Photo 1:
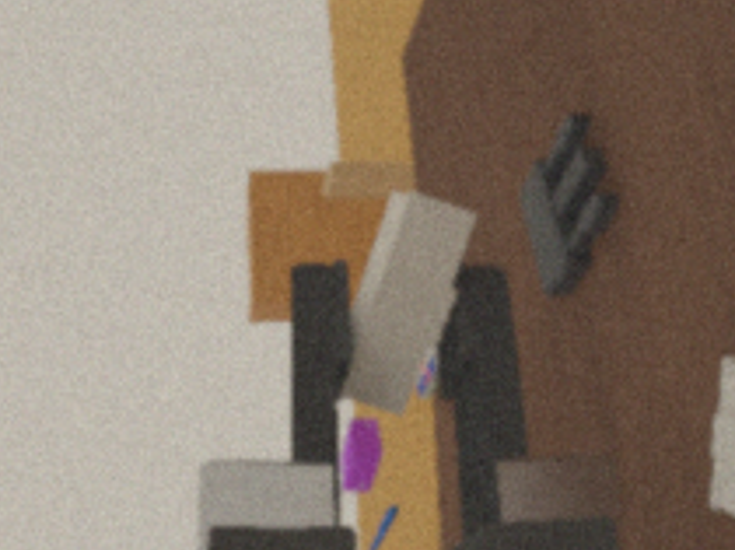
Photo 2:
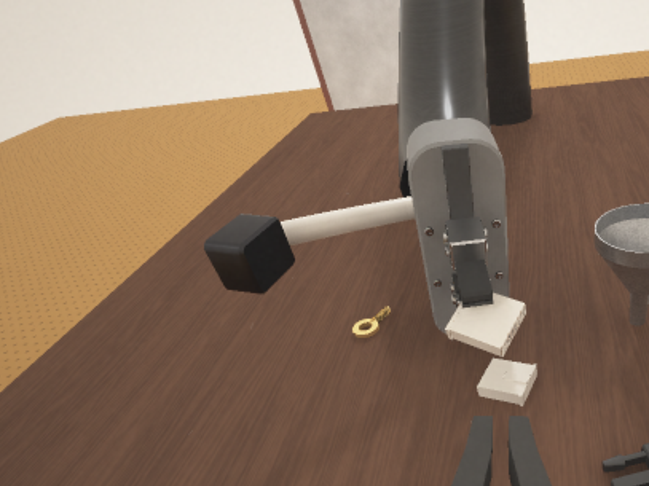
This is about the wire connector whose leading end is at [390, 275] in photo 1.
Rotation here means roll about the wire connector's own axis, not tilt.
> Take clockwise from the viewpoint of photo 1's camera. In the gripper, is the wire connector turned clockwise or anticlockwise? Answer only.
Clockwise
